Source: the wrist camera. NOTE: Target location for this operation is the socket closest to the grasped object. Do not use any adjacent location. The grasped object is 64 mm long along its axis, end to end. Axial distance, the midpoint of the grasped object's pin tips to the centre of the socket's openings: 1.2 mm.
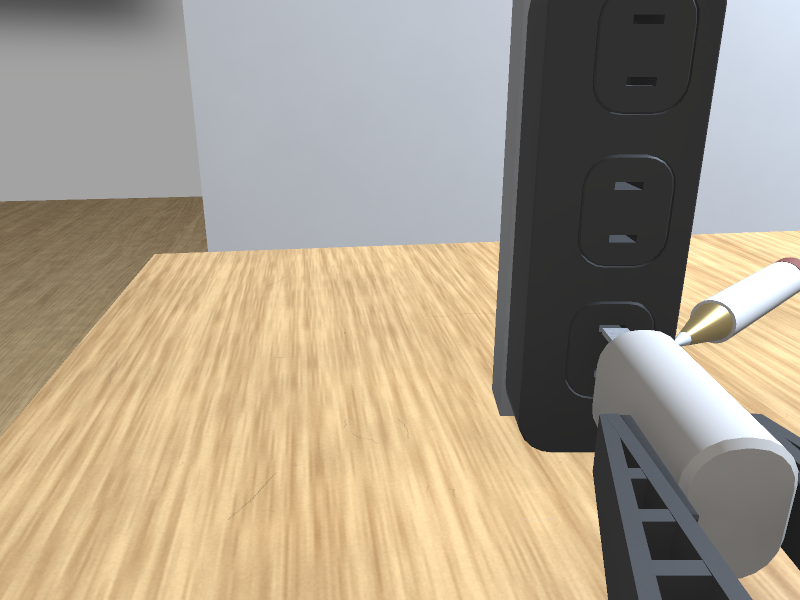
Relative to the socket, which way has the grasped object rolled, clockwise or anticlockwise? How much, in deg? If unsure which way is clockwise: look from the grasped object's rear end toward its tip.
0°
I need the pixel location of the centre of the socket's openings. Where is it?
(609, 351)
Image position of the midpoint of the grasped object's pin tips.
(611, 353)
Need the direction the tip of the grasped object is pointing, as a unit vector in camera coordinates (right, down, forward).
[0.00, -0.34, 0.94]
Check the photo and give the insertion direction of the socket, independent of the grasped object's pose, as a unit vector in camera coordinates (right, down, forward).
[0.00, -0.33, 0.94]
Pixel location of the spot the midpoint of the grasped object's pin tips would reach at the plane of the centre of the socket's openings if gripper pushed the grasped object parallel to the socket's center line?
(609, 351)
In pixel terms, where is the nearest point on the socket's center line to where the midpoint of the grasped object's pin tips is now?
(611, 353)
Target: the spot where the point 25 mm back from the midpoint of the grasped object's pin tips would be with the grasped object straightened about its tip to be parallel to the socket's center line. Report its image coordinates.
(647, 399)
